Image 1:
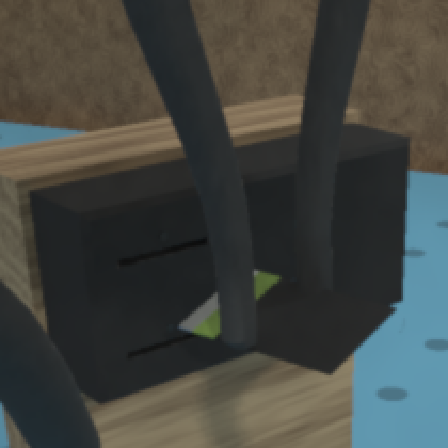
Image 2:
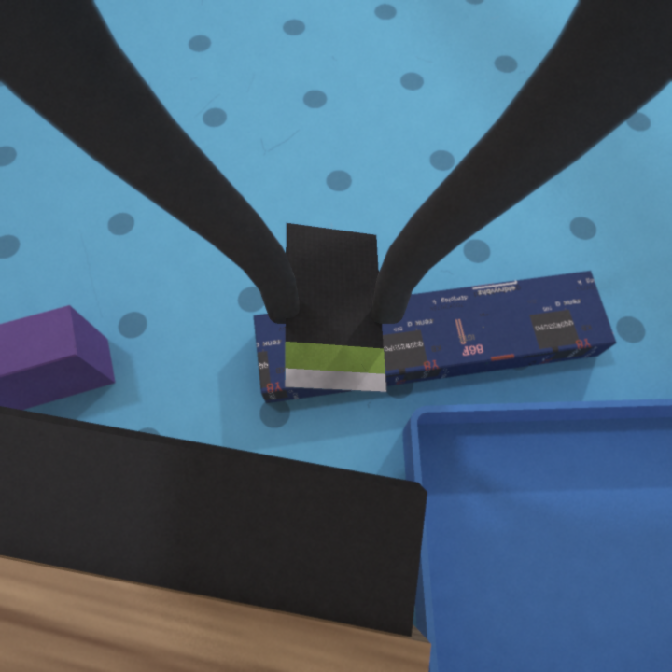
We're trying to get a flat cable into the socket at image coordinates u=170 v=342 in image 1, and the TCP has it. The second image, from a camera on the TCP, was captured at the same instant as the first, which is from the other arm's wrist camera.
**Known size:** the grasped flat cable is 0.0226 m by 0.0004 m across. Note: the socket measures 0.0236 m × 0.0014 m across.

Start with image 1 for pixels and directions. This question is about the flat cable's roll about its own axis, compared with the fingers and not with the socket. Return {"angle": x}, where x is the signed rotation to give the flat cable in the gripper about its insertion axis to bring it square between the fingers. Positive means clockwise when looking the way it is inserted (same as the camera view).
{"angle": 17}

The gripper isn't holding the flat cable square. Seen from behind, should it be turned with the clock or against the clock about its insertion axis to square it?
It should be turned with the clock.

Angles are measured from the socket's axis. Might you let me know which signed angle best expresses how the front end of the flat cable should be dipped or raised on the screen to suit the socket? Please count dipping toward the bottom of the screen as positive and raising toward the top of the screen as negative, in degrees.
-7°

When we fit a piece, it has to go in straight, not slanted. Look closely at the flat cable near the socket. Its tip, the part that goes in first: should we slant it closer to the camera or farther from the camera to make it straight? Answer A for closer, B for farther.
B

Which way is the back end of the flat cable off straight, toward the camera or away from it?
Away from the camera, by 9°.

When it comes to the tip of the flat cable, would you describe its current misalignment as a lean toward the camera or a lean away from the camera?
Toward

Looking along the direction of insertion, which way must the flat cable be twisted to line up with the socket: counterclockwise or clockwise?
clockwise

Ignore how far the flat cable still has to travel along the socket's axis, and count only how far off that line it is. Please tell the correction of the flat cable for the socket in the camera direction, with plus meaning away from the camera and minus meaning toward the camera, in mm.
+10 mm

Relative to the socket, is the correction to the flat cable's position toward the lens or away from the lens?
Away from the lens

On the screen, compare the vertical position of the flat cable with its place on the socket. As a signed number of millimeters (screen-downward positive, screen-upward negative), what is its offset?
-13 mm

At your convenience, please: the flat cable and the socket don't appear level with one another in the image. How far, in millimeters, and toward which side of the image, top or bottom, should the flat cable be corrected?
Toward the bottom, 13 mm
